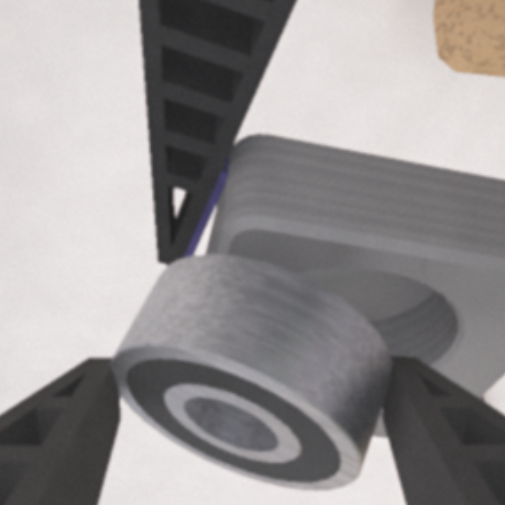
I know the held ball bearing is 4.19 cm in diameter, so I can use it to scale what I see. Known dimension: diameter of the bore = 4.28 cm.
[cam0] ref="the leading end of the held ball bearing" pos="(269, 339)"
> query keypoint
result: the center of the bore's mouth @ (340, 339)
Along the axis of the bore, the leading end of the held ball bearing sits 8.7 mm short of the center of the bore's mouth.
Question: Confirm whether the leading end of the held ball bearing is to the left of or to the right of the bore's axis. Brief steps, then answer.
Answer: Leading end at (269, 339), bore at (340, 339)
Gap along the axis ≈ 8.7 mm
Pushed straight in, it lands at (271, 295)
Its miss has a component of 69.6 px to the left
Scale that way ≈ 5.58 px/mm
Offset = 69.6 / 5.58 = 12.5 mm
So: left
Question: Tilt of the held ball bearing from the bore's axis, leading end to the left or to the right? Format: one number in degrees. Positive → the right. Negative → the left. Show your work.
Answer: Leading end at (269, 339)
10 mm back along its center line: (246, 389)
If it were straight, that would be at (266, 393)
The difference has a component of 20.2 px to the left
At about 6.3 px/mm, that's 20.2 / 6.3 = 3.2 mm
Its back end leans asin(3.2 / 10) = 19° that way, so its leading end points to the right
So: 19
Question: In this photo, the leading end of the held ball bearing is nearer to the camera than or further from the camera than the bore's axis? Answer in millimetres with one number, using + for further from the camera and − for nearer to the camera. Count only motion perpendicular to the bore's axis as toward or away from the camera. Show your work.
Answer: Leading end at (269, 339), bore at (340, 339)
Gap along the axis ≈ 8.7 mm
Pushed straight in, it lands at (271, 295)
Its miss has a component of 42.5 px nearer to the camera
Scale that way ≈ 2.99 px/mm
Offset = 42.5 / 2.99 = 14.2 mm
So: -14.2
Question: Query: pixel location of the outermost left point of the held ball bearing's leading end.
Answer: (156, 304)
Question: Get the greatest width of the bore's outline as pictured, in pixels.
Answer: 232
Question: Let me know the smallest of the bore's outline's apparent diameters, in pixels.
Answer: 119
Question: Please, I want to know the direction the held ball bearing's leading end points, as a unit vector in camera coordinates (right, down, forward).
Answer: [0.37, -0.78, 0.50]
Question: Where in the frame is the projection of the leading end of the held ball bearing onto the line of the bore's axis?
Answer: (341, 380)
